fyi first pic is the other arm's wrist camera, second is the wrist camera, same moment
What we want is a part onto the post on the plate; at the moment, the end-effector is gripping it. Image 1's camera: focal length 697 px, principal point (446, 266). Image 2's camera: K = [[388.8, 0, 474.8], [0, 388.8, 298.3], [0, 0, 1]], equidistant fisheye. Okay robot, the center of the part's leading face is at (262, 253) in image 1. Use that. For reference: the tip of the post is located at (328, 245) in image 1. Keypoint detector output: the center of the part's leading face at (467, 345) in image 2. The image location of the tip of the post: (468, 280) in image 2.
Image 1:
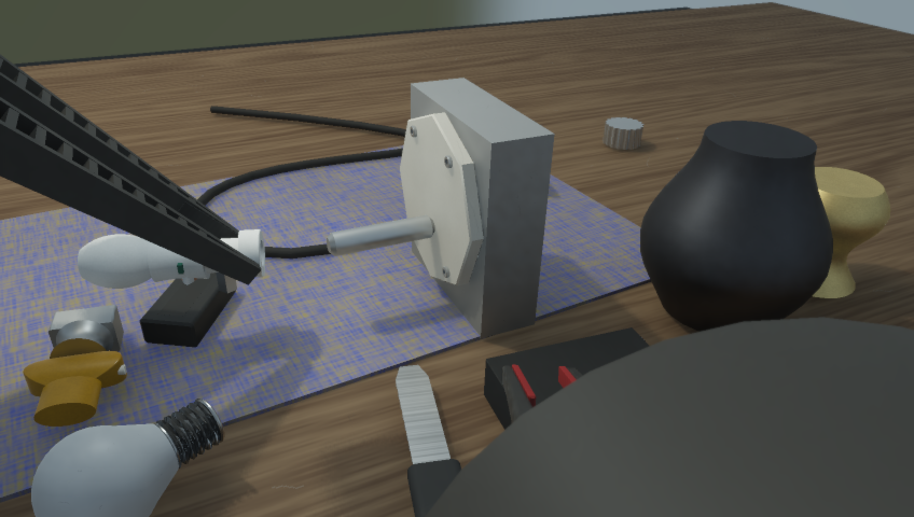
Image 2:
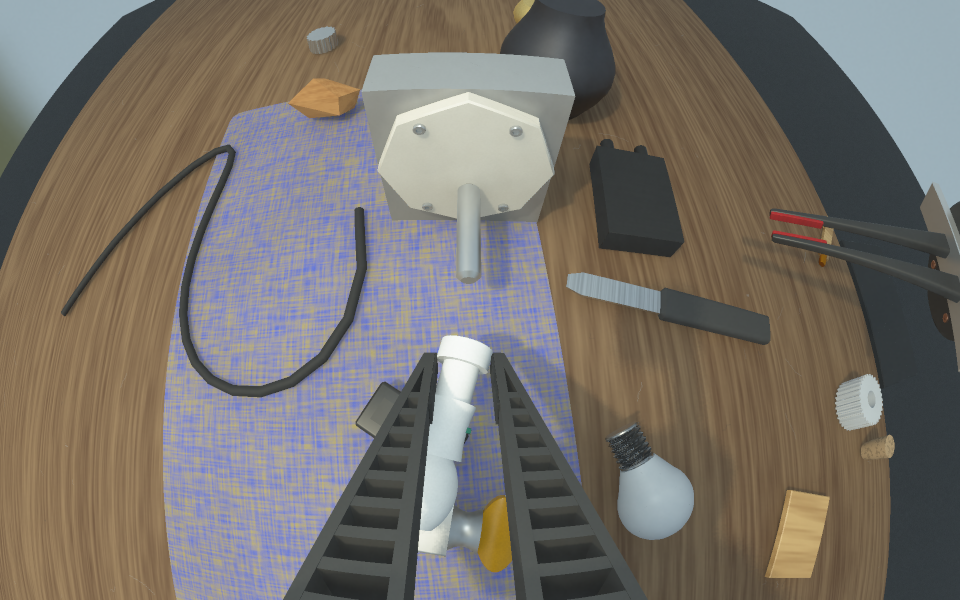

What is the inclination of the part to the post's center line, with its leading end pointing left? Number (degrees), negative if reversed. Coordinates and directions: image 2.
-15
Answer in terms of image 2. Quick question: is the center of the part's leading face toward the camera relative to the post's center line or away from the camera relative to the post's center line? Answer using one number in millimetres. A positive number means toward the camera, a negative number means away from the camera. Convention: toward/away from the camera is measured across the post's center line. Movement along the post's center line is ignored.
2
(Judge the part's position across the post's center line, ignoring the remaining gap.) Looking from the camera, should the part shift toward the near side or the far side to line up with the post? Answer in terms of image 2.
Far side
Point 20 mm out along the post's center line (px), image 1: (281, 254)
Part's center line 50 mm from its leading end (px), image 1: (133, 260)
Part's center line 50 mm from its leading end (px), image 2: (429, 476)
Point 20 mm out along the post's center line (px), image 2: (468, 327)
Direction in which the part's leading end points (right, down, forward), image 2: [0.26, -0.89, 0.38]
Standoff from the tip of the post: 27 mm
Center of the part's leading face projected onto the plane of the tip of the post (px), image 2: (467, 278)
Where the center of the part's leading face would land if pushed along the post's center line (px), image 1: (327, 240)
